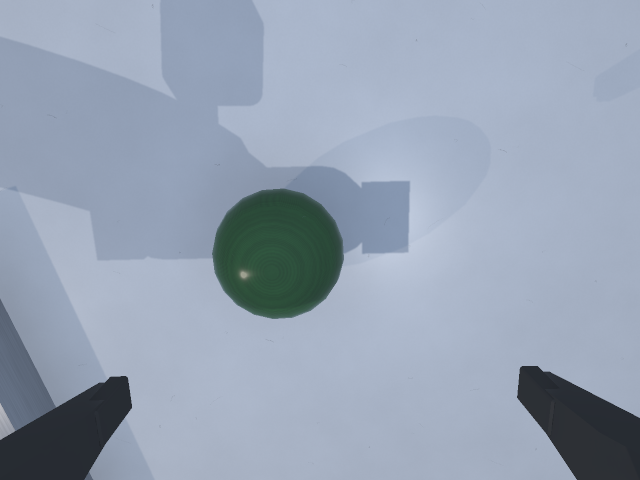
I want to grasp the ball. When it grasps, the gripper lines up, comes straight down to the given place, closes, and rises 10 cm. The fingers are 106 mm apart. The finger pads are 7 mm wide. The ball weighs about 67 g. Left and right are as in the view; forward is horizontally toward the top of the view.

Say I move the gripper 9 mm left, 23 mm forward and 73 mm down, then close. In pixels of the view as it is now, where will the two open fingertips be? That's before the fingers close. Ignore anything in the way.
[182, 247] and [421, 241]

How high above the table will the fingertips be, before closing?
37 mm

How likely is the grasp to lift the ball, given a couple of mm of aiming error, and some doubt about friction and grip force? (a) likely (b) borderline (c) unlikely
a

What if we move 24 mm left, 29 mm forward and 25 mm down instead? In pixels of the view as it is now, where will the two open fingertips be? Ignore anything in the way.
[84, 263] and [415, 254]

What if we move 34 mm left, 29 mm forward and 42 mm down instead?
[82, 251] and [374, 243]

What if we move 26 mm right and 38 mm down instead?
[250, 330] and [537, 322]
